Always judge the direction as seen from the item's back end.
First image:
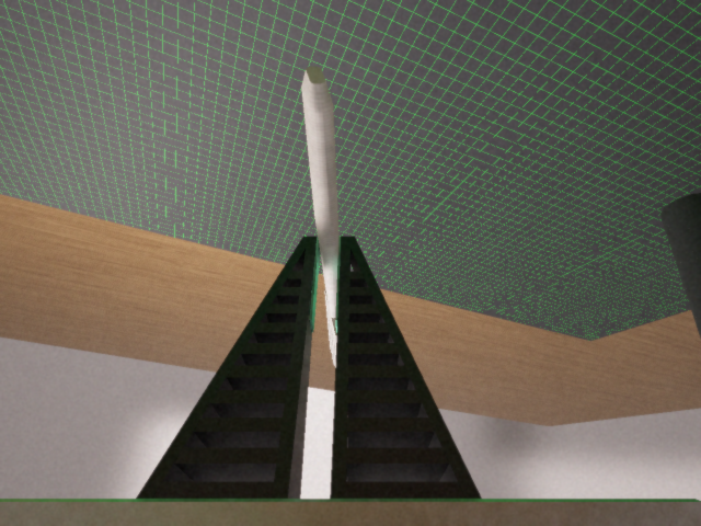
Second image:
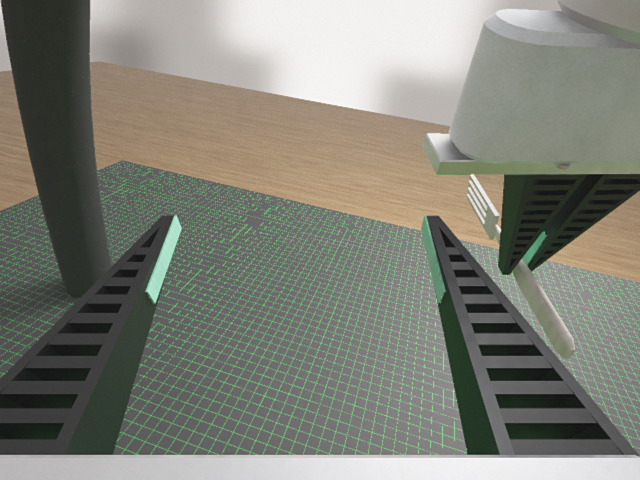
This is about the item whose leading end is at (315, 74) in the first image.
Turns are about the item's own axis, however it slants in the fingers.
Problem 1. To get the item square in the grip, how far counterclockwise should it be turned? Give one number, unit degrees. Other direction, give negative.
13

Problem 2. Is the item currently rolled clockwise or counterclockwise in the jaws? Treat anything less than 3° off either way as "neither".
clockwise
